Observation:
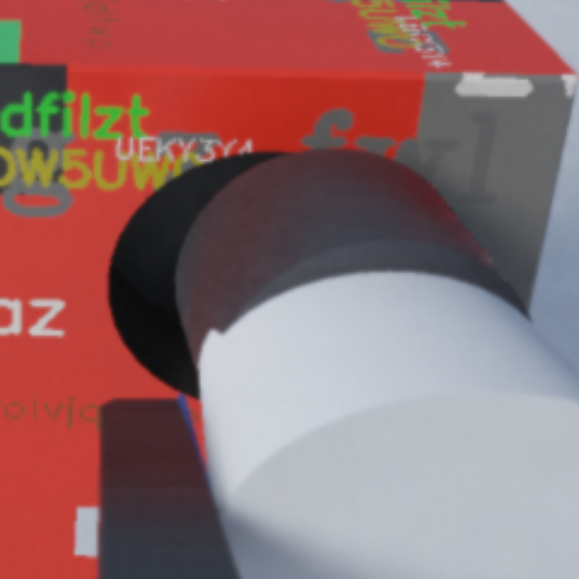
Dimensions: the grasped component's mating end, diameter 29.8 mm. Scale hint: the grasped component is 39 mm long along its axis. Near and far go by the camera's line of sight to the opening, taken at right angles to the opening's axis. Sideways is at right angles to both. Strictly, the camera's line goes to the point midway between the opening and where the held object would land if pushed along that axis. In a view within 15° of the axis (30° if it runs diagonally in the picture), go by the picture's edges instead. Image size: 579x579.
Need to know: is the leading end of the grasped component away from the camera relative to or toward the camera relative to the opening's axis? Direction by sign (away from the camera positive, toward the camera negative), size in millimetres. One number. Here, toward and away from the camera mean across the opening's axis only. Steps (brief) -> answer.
Leading end at (314, 268), opening at (259, 286)
Gap along the axis ≈ 4.5 mm
Pushed straight in, it lands at (305, 245)
Its miss has a component of 26.6 px toward the camera
Scale that way ≈ 7.78 px/mm
Offset = 26.6 / 7.78 = 3.4 mm
Answer: -3.4
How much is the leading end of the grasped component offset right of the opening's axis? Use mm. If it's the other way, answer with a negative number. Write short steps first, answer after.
Leading end at (314, 268), opening at (259, 286)
Gap along the axis ≈ 4.5 mm
Pushed straight in, it lands at (305, 245)
Its miss has a component of 56.3 px right
Scale that way ≈ 9.31 px/mm
Offset = 56.3 / 9.31 = 6.0 mm
Answer: 6.0
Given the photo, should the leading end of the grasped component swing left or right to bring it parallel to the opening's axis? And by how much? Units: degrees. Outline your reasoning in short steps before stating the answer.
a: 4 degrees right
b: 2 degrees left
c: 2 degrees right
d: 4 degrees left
Leading end at (314, 268)
30 mm back along its center line: (414, 461)
If it were straight, that would be at (386, 466)
The difference has a component of 28.6 px right
At about 12.45 px/mm, that's 28.6 / 12.45 = 2.3 mm
Its back end leans asin(2.3 / 30) = 4° that way, so its leading end points left
Answer: a
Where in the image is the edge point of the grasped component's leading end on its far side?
(346, 372)
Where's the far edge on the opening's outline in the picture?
(298, 403)
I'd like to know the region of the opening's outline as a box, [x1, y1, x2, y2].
[107, 151, 415, 408]
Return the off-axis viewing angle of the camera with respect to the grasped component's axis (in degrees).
35 degrees
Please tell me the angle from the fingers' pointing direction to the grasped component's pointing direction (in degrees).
0 degrees
